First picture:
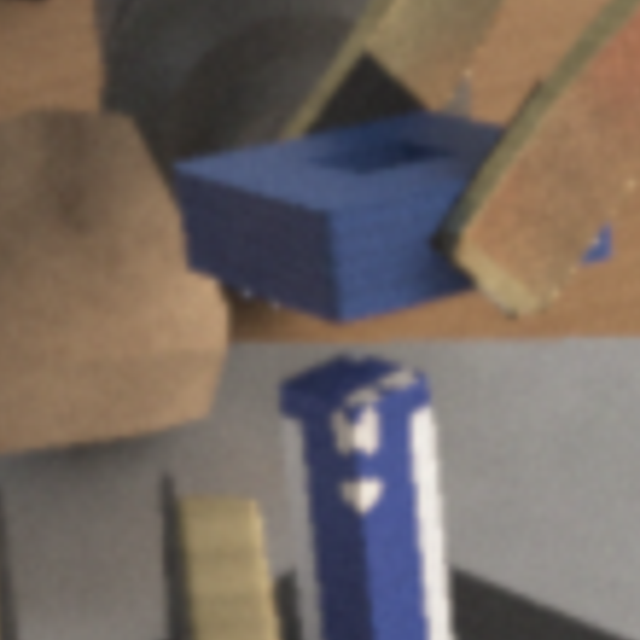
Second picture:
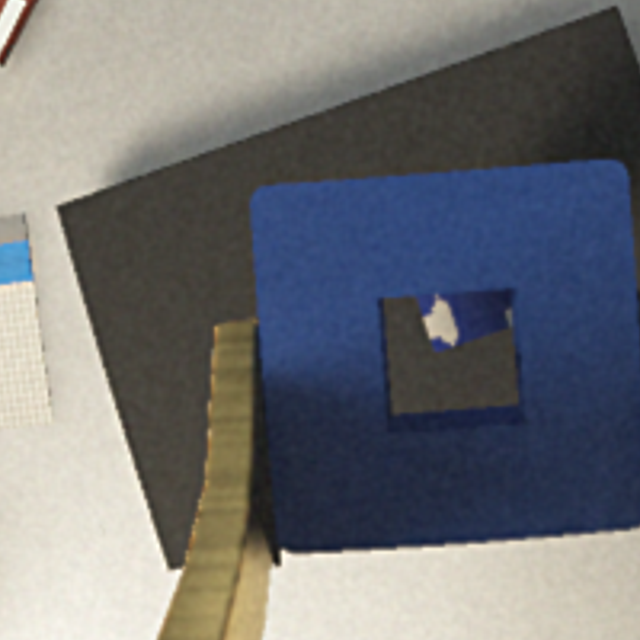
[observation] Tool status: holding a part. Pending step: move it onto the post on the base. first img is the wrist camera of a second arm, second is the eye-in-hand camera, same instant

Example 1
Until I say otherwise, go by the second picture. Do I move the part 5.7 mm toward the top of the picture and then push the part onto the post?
No. Tilt the part's back end 8° to the left and 3° toward the top of the picture, pivoting on its leading end. Twist it 14° anticlockwise, as seen from its back end. Then make that move, and push it straight on.

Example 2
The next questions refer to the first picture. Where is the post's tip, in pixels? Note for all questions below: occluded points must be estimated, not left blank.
(352, 379)

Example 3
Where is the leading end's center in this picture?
(392, 264)

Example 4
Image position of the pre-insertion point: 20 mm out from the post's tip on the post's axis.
(335, 201)

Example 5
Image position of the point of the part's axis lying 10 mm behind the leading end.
(382, 170)

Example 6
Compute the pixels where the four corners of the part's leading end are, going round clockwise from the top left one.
(180, 270), (441, 209), (619, 257), (335, 327)

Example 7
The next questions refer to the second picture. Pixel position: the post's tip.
(468, 285)

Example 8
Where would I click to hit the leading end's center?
(450, 347)

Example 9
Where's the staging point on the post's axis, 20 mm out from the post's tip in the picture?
(440, 289)

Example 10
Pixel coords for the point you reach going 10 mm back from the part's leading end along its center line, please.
(451, 359)

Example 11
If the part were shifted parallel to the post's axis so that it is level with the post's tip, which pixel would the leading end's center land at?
(466, 340)

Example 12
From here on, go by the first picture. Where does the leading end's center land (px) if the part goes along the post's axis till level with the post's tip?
(401, 366)

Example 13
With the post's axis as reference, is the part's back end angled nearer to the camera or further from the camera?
further

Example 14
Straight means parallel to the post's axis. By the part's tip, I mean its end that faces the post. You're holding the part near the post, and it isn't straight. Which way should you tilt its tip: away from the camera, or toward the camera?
away
